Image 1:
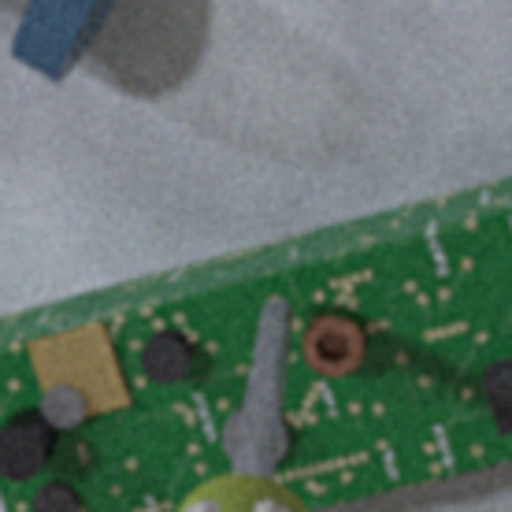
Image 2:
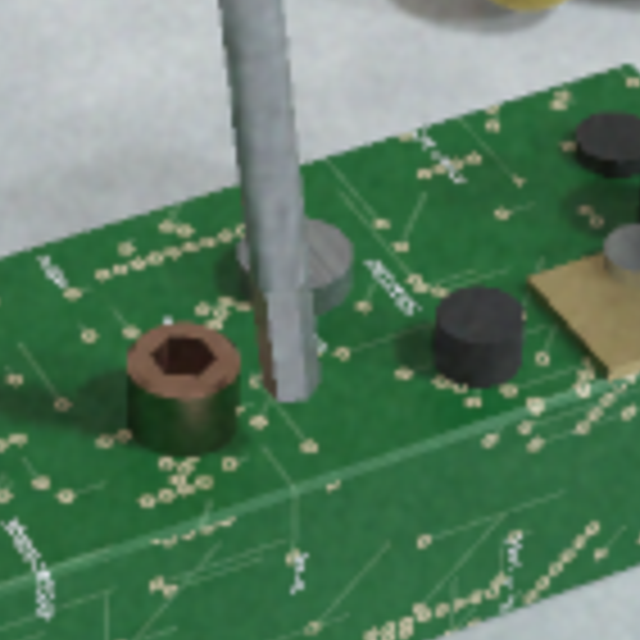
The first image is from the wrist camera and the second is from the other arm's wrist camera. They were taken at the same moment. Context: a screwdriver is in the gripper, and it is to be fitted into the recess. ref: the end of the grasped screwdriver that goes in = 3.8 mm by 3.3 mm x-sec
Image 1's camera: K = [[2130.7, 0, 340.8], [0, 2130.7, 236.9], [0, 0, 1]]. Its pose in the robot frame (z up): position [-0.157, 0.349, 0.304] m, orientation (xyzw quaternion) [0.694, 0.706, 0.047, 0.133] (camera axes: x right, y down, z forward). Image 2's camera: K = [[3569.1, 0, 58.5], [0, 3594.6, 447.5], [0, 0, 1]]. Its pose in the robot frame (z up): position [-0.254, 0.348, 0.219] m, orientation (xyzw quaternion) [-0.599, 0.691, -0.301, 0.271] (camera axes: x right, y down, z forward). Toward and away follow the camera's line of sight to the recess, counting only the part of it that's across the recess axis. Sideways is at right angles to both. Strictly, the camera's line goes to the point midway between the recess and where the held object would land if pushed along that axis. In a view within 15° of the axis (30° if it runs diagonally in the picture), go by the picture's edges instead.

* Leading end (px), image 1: (278, 311)
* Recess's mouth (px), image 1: (332, 347)

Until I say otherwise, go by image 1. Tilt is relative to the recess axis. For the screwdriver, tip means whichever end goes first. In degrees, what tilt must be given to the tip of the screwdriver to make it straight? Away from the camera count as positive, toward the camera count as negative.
-5°

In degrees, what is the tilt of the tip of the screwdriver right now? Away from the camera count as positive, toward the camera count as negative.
+5°
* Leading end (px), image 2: (291, 385)

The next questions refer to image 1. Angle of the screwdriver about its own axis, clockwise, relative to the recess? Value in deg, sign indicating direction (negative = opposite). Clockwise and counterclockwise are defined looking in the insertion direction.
-5
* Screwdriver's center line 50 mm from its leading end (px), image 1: (259, 437)

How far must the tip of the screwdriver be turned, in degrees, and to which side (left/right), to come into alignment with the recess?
5 degrees, right

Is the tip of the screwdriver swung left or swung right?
It's swung left.
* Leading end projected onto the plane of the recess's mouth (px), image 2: (291, 389)
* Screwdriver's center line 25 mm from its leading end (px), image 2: (260, 88)
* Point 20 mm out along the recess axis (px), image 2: (186, 107)
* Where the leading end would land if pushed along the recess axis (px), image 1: (278, 310)
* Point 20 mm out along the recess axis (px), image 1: (309, 403)
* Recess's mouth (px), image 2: (183, 356)

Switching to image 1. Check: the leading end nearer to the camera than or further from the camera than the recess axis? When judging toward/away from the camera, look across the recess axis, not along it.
Nearer

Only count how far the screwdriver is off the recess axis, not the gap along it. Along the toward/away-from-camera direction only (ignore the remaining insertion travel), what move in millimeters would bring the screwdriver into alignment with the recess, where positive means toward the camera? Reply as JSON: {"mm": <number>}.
{"mm": -1}
